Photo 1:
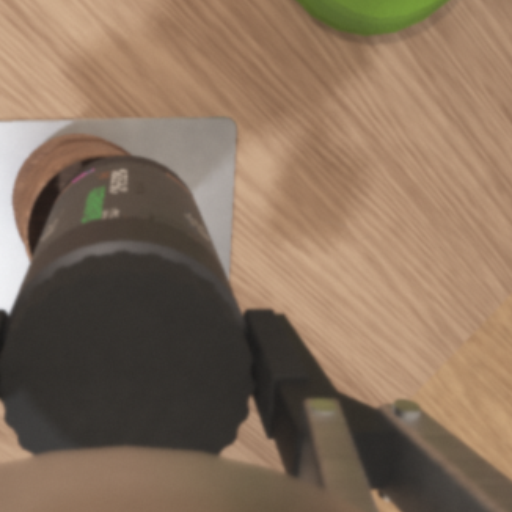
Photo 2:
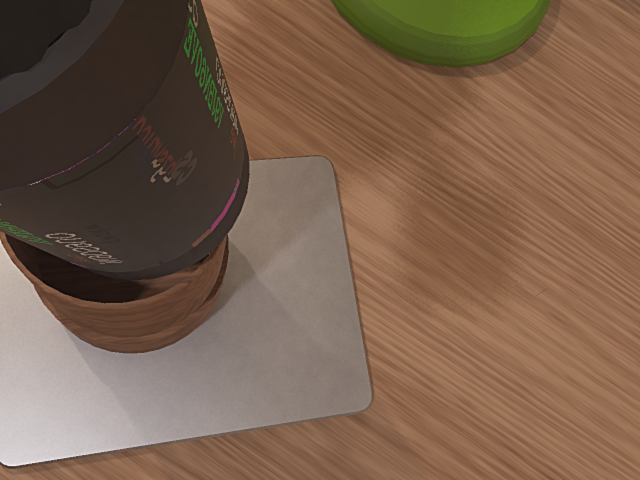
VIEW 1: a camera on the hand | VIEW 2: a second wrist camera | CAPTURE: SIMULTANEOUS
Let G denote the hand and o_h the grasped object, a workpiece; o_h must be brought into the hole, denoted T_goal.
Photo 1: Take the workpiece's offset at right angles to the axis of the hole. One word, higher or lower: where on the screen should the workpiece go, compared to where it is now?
lower
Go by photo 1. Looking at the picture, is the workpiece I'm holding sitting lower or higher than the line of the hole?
higher
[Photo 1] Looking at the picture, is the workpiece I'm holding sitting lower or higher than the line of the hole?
higher
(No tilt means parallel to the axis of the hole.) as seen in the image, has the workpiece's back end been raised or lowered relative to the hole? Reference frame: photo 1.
it's been lowered.
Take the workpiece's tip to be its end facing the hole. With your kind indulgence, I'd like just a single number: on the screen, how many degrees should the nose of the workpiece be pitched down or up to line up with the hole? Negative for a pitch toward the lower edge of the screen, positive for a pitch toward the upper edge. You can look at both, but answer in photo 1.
-4°
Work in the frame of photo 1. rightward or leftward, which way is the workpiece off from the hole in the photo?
rightward
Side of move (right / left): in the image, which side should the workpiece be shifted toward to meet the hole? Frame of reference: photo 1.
Left
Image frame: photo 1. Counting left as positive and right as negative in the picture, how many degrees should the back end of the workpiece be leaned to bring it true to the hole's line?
-12°
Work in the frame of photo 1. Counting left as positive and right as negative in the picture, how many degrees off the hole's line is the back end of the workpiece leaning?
12°
